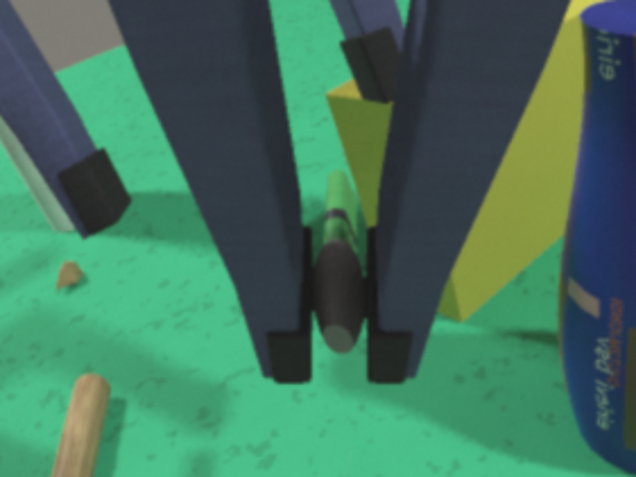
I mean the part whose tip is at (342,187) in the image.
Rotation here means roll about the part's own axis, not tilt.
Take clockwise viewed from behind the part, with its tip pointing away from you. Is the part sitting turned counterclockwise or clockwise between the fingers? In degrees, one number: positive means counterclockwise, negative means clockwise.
15
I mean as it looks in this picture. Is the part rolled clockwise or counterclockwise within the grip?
Counterclockwise
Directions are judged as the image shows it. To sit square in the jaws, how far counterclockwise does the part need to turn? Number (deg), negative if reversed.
-15
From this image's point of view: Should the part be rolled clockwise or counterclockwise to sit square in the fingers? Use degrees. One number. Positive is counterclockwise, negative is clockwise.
-15
